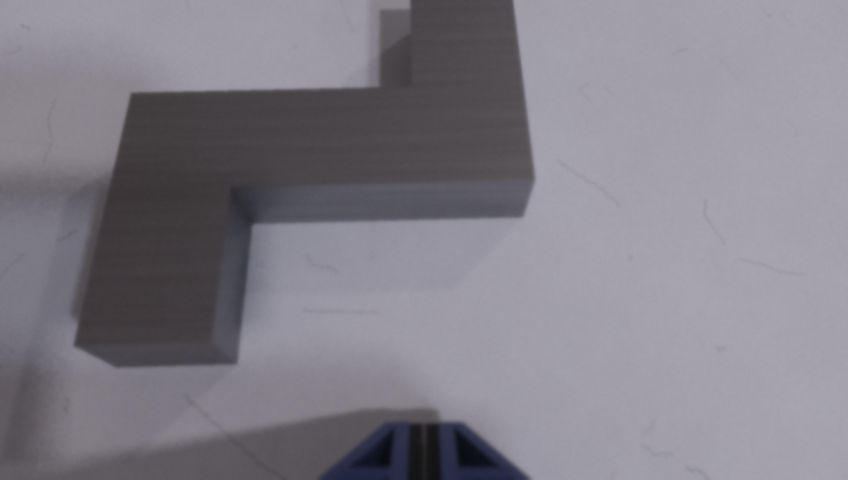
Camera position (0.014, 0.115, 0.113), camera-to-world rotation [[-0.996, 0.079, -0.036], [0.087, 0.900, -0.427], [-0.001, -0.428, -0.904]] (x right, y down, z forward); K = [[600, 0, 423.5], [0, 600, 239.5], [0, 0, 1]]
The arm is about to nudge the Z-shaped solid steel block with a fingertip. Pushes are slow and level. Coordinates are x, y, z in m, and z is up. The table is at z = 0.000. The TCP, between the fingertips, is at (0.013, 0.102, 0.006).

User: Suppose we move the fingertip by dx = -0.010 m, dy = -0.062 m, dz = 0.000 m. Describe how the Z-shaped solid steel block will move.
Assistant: It slides, and turns counterclockwise by about 20° (seen from above).
